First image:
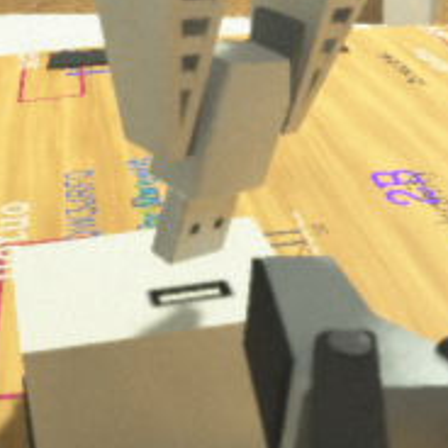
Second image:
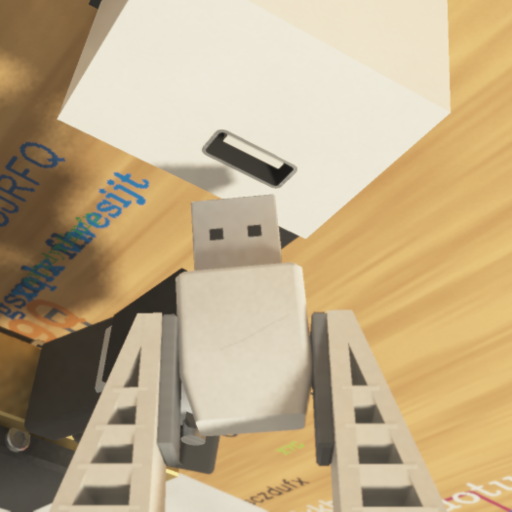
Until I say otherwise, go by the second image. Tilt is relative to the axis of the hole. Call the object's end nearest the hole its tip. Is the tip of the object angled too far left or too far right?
Too far left
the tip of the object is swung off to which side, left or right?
left
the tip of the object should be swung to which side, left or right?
right
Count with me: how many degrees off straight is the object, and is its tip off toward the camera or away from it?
11 degrees, toward the camera.
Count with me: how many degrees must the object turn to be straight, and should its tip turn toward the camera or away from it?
11 degrees, away from the camera.
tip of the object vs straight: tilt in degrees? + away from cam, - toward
-11°
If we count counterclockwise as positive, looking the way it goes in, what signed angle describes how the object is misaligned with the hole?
33°
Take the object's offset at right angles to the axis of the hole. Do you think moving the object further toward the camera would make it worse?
No
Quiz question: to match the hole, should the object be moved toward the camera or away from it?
Toward it
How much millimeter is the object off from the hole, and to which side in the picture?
1 mm to the left
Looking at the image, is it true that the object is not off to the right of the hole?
Yes
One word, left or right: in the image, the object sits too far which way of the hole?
left
